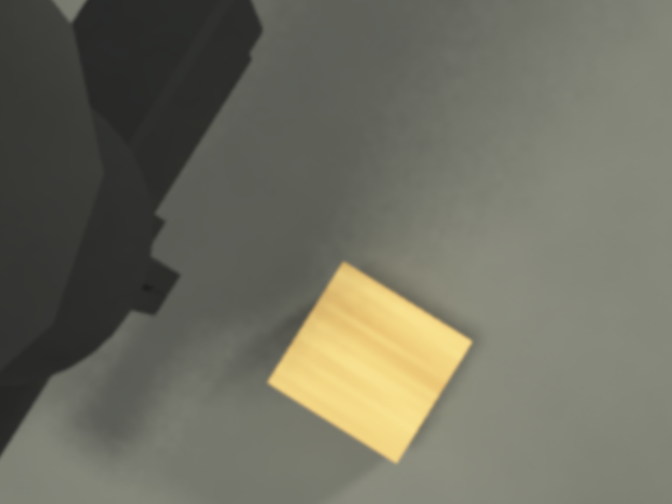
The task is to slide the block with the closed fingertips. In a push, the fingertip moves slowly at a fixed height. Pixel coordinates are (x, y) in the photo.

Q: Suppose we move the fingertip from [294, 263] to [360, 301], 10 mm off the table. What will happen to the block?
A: It slides, and turns clockwise by about 10° (seen from above).
